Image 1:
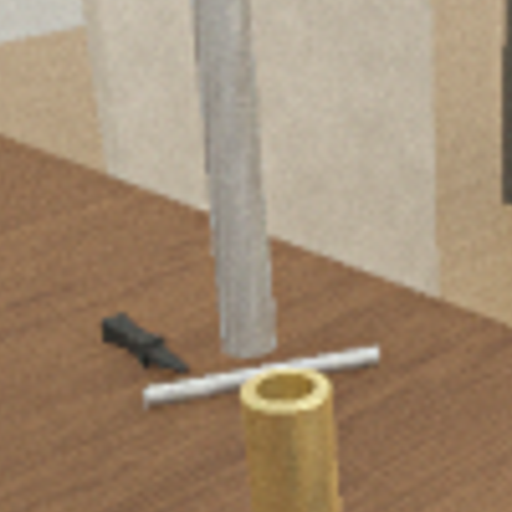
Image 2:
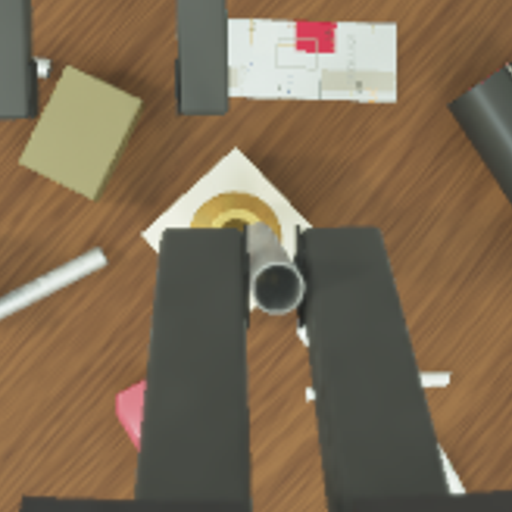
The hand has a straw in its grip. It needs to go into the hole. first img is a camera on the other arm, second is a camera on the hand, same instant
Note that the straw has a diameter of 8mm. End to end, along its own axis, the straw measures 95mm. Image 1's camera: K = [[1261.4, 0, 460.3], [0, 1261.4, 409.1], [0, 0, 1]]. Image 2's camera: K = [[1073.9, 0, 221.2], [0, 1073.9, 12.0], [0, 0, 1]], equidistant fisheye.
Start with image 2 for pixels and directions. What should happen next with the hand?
Swing the straw's tail end 4° up in the image, pivoting on its tip. Shift the straw 5 mm left. Then push it straight in.
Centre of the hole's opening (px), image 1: (285, 387)
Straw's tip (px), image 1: (249, 347)
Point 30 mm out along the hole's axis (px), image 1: (268, 200)
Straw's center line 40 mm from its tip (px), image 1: (226, 76)
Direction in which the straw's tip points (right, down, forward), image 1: [0.01, 0.90, 0.43]
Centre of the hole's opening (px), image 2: (236, 237)
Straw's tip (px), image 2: (258, 238)
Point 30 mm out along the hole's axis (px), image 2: (238, 237)
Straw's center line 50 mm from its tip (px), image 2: (266, 259)
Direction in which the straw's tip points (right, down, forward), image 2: [0.00, 0.13, 0.99]
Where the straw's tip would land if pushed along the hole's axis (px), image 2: (257, 238)
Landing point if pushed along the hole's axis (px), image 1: (253, 386)

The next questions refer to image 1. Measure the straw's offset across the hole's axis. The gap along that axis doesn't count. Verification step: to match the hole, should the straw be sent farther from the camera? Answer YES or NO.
NO

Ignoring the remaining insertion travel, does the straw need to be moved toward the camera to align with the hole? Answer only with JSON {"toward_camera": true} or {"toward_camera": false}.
{"toward_camera": true}

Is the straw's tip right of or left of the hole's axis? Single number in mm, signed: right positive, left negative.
-5
